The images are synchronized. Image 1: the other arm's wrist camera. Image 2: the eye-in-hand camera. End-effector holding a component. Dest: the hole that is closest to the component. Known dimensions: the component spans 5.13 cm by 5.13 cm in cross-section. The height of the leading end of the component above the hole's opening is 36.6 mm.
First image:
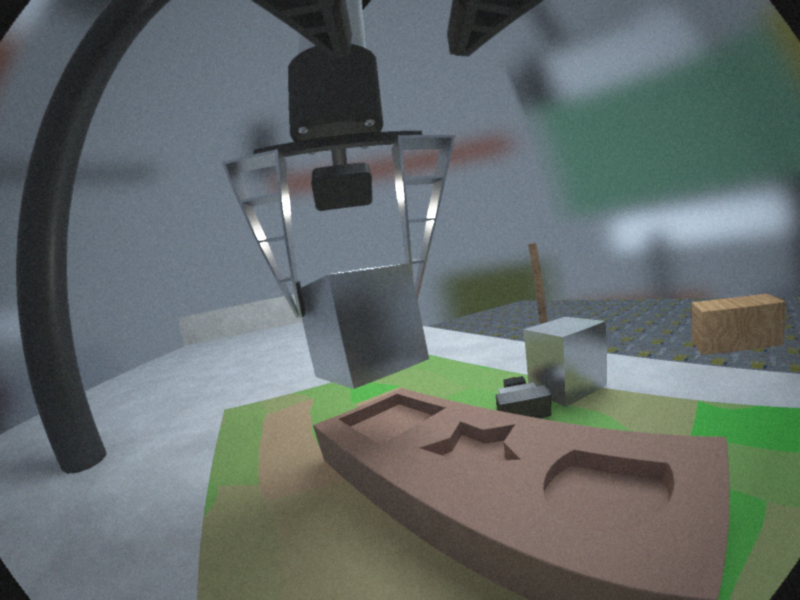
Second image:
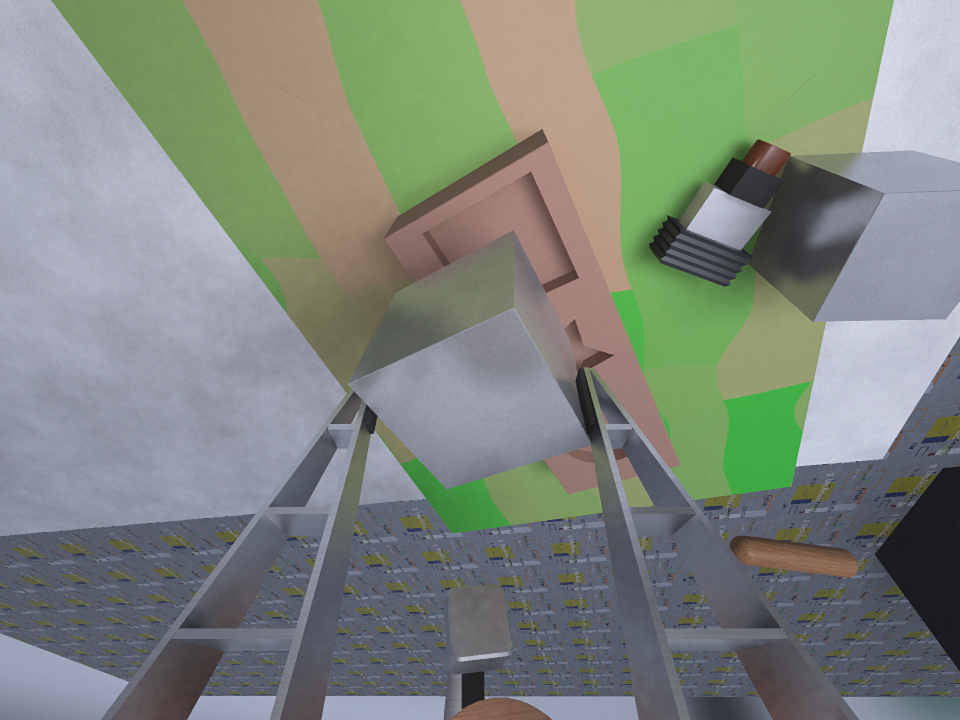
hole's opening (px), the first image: (390, 414)
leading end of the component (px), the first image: (369, 369)
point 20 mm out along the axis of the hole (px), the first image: (384, 387)
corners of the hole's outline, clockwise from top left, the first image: (337, 418), (397, 393), (446, 407), (380, 444)
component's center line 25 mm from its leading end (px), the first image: (360, 329)
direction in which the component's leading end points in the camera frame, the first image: [0.21, 0.98, 0.02]
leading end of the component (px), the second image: (485, 316)
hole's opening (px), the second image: (502, 256)
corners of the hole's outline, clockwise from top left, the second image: (422, 233), (531, 171), (579, 278), (480, 322)
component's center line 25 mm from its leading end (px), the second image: (481, 352)
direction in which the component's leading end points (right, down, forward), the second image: [0.07, -0.59, 0.81]
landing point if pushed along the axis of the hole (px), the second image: (487, 275)
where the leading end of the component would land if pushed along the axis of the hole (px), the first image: (381, 422)
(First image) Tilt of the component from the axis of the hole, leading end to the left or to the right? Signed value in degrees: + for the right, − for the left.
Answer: 1
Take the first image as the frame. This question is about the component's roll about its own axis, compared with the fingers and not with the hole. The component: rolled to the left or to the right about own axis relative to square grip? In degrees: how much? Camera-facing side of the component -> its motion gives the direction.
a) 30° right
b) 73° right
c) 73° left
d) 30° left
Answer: a
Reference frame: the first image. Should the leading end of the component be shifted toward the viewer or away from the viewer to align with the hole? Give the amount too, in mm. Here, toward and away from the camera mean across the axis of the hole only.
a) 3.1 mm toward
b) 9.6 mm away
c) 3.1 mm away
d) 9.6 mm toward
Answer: b
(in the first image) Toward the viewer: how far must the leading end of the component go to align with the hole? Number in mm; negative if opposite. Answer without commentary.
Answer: -9.6
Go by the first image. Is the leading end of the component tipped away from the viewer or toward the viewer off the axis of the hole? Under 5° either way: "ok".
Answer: ok
